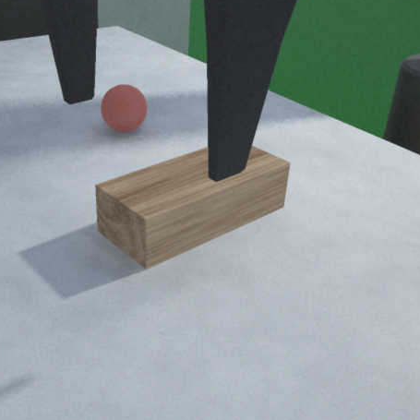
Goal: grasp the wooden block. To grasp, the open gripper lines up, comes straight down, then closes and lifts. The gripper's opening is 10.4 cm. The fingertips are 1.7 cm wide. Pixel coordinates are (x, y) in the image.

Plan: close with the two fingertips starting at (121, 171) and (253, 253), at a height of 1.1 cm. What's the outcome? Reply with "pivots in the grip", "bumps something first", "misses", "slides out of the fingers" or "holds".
holds
